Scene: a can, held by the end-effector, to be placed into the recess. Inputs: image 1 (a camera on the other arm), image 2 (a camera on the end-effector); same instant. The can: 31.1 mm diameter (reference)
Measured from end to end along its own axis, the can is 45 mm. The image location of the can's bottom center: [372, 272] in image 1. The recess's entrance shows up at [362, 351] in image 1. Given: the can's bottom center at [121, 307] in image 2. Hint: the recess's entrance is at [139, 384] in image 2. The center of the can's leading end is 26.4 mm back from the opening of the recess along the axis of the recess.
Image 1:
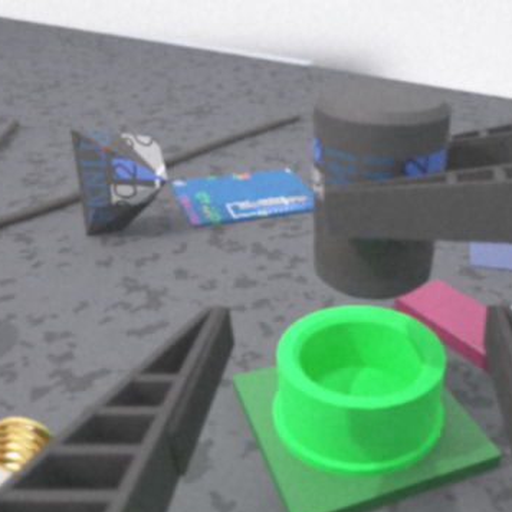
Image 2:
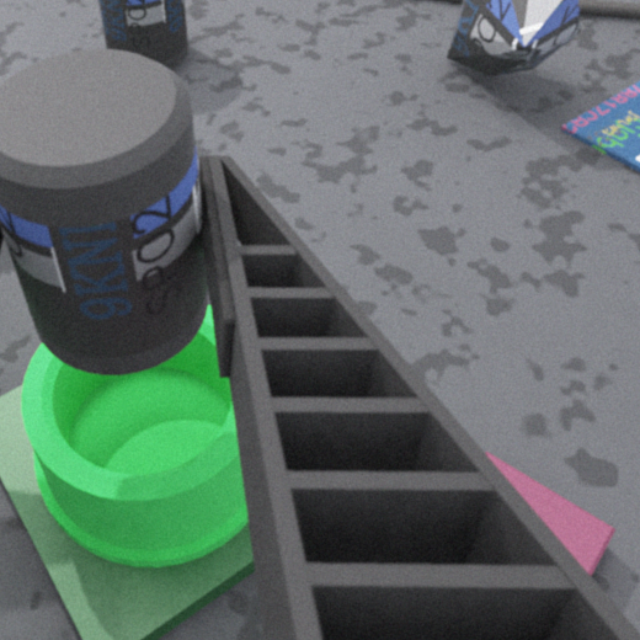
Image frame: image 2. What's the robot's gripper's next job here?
It's lined up and straight, so push it straight in.
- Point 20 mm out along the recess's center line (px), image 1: [365, 292]
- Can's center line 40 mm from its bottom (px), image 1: [381, 118]
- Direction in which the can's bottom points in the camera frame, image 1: [-0.05, 0.81, 0.58]
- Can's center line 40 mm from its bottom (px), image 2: [84, 130]
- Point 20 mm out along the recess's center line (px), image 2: [127, 322]
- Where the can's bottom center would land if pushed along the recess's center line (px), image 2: [139, 391]
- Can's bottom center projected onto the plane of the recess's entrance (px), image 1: [367, 352]

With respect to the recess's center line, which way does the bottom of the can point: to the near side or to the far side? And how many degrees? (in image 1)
0°
